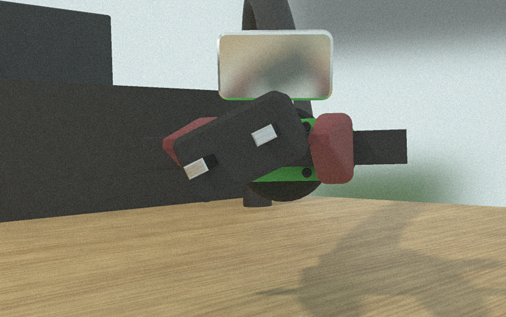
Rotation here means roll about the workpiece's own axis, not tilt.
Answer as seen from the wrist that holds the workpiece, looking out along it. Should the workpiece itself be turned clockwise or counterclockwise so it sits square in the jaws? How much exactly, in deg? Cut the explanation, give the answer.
counterclockwise, 24°
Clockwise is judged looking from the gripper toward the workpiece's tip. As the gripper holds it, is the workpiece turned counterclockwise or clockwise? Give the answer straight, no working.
clockwise
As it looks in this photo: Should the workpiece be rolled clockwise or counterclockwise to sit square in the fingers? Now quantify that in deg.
clockwise, 24°
